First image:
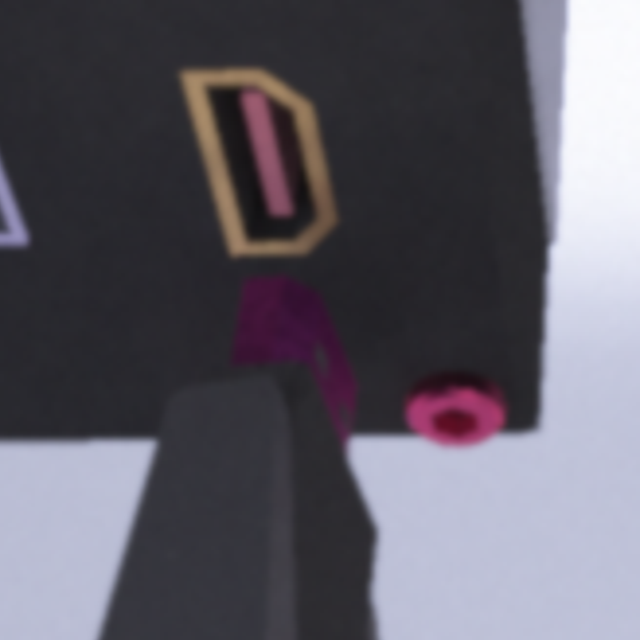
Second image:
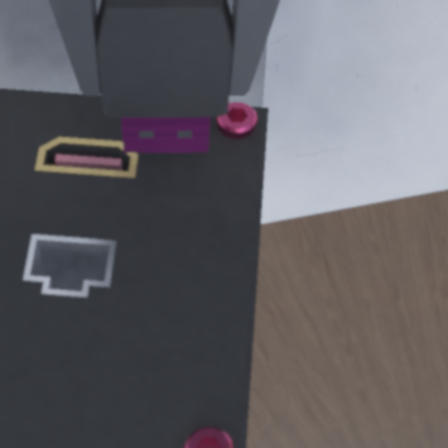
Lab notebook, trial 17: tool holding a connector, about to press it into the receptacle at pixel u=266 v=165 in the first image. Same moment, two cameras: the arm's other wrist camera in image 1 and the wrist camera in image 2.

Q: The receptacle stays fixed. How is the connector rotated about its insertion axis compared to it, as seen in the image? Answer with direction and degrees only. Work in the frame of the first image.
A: counterclockwise 6 degrees
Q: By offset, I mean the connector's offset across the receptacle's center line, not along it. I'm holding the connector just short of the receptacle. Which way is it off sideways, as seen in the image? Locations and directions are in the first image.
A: Right.
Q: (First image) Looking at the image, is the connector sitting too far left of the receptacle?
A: No
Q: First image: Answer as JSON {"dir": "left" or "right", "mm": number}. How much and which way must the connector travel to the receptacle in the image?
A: {"dir": "left", "mm": 4}
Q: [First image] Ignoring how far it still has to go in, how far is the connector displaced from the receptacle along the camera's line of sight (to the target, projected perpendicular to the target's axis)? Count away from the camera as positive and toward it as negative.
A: +13 mm
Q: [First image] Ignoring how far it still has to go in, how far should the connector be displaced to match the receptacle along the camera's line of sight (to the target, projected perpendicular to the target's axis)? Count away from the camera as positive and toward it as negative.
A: -13 mm
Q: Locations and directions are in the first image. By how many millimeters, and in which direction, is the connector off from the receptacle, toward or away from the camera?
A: 13 mm away from the camera
